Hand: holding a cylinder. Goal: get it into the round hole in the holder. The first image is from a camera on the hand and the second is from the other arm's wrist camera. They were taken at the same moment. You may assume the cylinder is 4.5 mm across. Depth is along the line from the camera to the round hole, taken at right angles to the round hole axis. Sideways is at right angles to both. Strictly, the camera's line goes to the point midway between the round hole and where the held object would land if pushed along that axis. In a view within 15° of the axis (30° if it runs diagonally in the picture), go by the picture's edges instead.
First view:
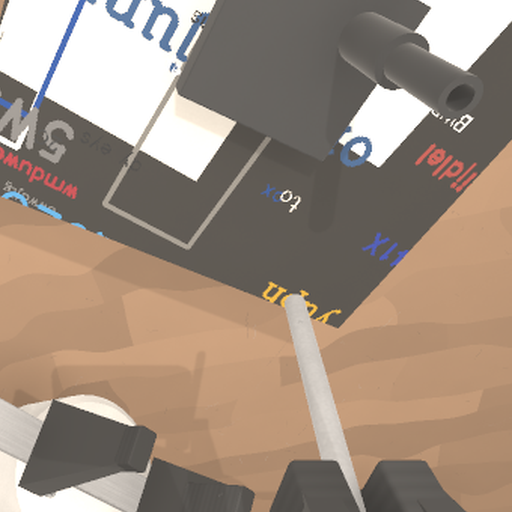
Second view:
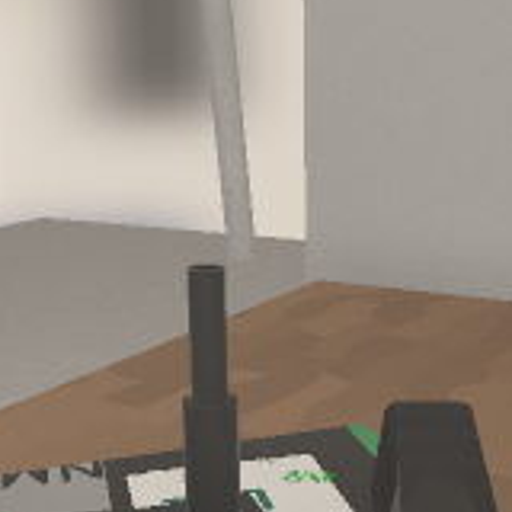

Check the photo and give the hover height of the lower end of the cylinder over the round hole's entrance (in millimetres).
10.1 mm
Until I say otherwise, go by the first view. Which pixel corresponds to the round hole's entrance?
(460, 97)
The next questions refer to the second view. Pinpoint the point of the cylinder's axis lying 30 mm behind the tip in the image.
(223, 70)
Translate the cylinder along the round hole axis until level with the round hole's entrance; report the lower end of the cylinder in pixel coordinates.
(244, 325)
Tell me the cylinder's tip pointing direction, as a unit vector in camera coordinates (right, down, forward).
[0.10, 0.96, 0.25]
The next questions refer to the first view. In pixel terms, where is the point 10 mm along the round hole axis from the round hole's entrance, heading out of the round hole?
(486, 113)
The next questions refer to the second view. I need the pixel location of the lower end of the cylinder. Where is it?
(243, 263)
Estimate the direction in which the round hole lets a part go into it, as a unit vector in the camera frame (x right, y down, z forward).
[0.03, 0.98, 0.19]
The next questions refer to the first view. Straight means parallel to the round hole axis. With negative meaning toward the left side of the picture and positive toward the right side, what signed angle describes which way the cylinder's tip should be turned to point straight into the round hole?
-4°
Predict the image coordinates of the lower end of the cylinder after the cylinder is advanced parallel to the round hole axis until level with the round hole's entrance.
(283, 275)
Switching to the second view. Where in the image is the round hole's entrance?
(206, 267)
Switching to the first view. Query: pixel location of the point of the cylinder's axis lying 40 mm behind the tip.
(325, 421)
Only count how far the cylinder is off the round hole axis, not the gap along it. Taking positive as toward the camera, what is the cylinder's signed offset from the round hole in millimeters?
-9.3 mm
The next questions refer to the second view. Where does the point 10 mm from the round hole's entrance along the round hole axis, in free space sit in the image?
(204, 219)
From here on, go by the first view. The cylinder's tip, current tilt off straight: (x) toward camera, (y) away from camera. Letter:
y
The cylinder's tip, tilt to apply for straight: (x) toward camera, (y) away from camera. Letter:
x
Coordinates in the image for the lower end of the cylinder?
(293, 298)
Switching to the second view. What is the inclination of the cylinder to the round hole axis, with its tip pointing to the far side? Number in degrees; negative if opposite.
4
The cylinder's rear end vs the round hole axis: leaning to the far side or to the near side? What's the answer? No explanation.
Near side
